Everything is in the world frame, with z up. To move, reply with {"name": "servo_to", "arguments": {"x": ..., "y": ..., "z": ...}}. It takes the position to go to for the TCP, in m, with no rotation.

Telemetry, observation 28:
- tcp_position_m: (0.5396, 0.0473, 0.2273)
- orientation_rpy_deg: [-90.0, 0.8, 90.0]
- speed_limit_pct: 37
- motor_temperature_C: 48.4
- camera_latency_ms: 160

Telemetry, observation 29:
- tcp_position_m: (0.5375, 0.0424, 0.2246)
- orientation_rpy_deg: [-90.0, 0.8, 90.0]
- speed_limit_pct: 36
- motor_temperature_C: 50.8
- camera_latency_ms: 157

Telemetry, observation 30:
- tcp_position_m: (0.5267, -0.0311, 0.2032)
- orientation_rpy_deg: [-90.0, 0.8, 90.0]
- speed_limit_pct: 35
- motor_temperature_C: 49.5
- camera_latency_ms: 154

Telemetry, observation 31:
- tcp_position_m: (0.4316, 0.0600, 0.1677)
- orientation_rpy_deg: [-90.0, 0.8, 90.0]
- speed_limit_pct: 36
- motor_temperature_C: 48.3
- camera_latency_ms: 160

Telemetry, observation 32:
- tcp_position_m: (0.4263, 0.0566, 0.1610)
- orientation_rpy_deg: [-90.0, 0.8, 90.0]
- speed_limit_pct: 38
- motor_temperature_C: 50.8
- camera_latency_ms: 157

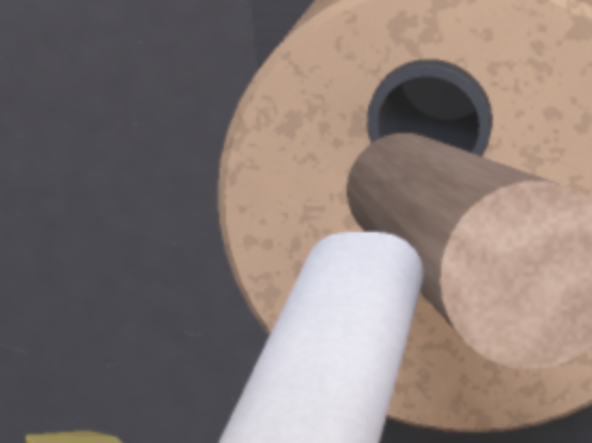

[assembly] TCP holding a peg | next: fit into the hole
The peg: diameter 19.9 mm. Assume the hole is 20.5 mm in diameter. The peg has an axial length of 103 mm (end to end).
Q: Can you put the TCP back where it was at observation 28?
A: {"name": "servo_to", "arguments": {"x": 0.5396, "y": 0.0473, "z": 0.2273}}
